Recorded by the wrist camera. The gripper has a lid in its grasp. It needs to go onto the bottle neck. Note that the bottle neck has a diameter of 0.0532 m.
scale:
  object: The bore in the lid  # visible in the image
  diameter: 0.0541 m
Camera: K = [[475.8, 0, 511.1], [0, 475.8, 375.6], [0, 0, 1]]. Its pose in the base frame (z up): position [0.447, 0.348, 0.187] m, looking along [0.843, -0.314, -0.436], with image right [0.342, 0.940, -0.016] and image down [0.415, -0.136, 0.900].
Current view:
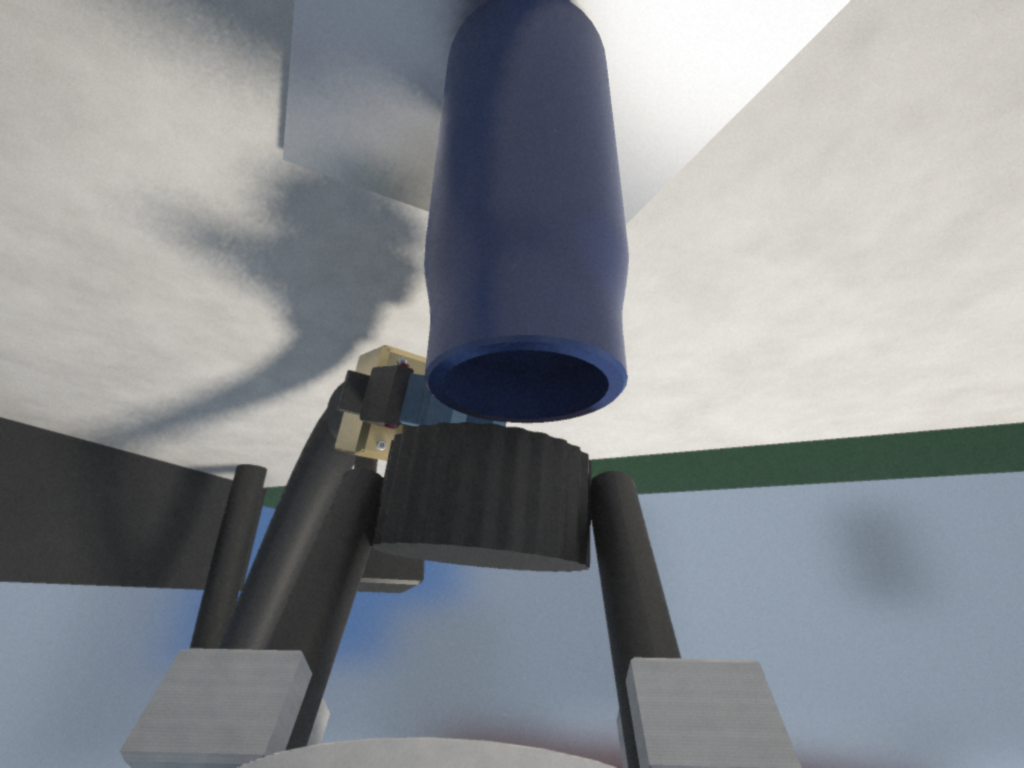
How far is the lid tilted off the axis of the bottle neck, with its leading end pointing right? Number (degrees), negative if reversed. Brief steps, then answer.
Leading end at [491, 457]
20 mm back along its center line: [483, 525]
If it were straight, that would be at [488, 526]
The difference has a component of 4.9 px left
At about 3.52 px/mm, that's 4.9 / 3.52 = 1.4 mm
Its tail end leans asin(1.4 / 20) = 4° that way, so its leading end points right
Final answer: 4
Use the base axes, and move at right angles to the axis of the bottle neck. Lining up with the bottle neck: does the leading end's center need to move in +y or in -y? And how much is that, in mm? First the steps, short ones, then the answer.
Move right ≈ 9.2 mm, along [0.36, 0.93, 0.00]
Move away from the camera ≈ -25.5 mm, along [0.93, -0.36, 0.00]
y: 9.2 × 0.93 + -25.5 × -0.36 = 17.7 mm
Final answer: +y, 17.7 mm
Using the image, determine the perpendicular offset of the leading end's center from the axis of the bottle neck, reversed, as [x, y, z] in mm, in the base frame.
[-20.5, 17.7, 0.0]
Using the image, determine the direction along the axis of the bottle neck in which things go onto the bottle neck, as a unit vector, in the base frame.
[0.00, 0.00, -1.00]
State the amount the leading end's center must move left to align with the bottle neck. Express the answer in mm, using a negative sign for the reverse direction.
-9.2
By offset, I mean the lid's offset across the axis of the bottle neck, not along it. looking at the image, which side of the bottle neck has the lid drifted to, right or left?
left
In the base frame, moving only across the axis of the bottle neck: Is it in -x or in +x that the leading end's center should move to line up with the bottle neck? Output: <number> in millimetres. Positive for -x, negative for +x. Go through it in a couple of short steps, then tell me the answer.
Move right ≈ 9.2 mm, along [0.36, 0.93, 0.00]
Move away from the camera ≈ -25.5 mm, along [0.93, -0.36, 0.00]
x: 9.2 × 0.36 + -25.5 × 0.93 = -20.4 mm
Final answer: 20.4
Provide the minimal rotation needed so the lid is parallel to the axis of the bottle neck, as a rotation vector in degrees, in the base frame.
[-4, 1, 0]
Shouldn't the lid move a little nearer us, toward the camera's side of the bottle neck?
Yes
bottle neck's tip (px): [525, 389]
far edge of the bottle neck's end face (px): [521, 423]
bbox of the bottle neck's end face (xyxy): [428, 341, 623, 423]
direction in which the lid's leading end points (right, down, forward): [0.09, -0.90, 0.44]
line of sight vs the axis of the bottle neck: 66 degrees
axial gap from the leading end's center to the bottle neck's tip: 11.2 mm
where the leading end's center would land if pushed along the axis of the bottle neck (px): [492, 422]
